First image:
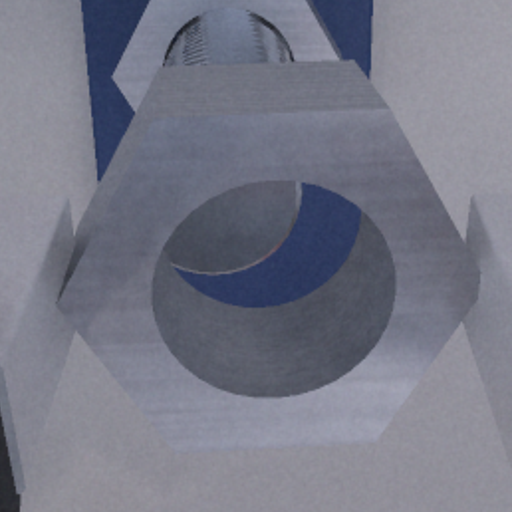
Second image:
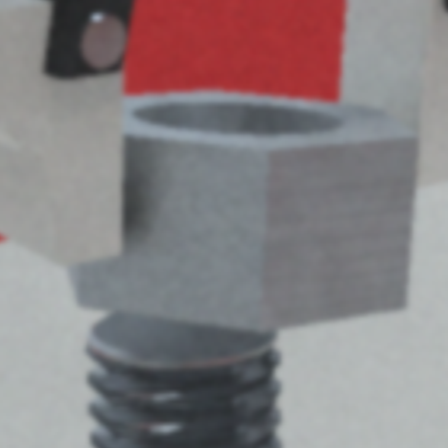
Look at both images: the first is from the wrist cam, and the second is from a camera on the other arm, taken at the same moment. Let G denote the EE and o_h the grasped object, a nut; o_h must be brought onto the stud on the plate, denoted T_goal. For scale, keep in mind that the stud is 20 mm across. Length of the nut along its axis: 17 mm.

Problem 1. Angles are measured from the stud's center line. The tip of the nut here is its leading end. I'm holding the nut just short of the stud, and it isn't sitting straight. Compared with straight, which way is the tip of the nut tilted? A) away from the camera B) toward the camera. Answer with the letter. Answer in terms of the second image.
B

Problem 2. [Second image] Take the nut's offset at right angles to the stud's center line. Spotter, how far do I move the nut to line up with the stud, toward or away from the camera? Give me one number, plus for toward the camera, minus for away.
+2.2 mm

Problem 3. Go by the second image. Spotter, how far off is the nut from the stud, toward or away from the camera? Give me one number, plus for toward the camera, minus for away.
-2.2 mm

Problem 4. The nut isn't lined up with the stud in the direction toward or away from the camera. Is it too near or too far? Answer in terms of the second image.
Too far

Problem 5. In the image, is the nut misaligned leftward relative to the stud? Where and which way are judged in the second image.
No

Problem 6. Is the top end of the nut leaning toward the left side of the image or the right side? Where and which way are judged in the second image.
Right side

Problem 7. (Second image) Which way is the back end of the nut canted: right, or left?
It's canted right.
